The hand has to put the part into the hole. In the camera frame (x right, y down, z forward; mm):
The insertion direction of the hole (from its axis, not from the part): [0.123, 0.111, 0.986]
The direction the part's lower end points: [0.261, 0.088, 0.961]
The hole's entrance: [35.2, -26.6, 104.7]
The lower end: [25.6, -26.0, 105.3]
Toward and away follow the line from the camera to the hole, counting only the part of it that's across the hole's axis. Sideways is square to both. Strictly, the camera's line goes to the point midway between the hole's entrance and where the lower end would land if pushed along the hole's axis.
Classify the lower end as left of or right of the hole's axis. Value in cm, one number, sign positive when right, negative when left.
-0.85
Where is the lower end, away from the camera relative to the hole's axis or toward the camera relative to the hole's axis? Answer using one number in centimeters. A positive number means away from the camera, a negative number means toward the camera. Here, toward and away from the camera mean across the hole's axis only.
-0.45
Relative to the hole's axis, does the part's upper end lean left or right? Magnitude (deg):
left, 7 degrees
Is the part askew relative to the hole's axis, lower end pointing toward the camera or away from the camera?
away
